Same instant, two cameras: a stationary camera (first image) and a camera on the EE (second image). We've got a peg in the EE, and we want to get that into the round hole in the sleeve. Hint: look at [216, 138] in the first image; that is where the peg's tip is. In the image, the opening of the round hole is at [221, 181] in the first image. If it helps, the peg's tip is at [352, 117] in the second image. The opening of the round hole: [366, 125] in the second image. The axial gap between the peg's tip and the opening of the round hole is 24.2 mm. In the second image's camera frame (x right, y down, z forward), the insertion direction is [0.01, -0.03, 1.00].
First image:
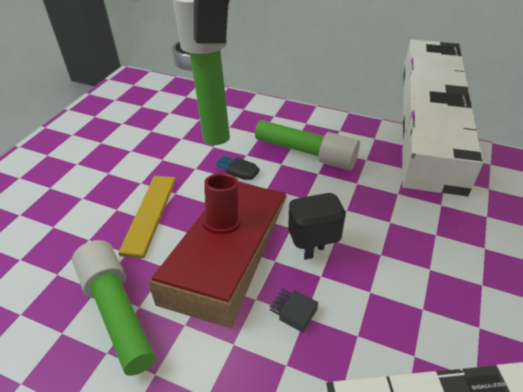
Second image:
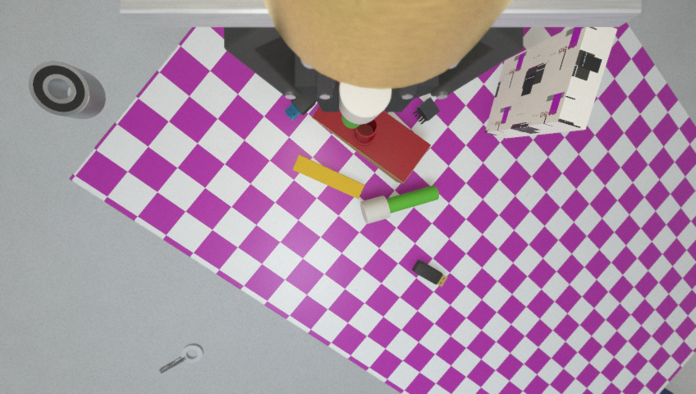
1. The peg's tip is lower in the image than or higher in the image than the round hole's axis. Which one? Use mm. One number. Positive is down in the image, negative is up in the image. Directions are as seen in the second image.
0.0

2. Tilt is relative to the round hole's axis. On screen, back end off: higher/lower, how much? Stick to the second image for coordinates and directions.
Lower, 7°

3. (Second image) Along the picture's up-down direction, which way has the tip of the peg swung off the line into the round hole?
Upward

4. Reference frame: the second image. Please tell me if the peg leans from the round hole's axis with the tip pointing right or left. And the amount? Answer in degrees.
Left, 4°

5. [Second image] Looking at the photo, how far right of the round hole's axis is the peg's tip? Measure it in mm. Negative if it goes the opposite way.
-13.3
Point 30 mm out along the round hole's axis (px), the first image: [221, 138]
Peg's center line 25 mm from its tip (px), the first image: [211, 102]
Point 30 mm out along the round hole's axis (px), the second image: [369, 115]
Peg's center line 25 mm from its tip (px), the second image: [354, 112]
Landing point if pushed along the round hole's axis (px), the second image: [351, 125]
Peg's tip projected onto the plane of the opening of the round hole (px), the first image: [216, 171]

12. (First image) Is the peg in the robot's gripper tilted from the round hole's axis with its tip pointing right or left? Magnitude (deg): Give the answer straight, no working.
Right, 6°

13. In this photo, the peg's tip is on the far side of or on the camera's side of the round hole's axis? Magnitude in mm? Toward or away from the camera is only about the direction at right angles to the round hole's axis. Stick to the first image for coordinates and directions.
Far side, 13.0 mm

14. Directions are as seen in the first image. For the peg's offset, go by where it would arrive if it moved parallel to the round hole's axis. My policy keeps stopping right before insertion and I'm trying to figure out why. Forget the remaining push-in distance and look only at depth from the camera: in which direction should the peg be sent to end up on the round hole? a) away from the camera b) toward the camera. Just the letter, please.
b
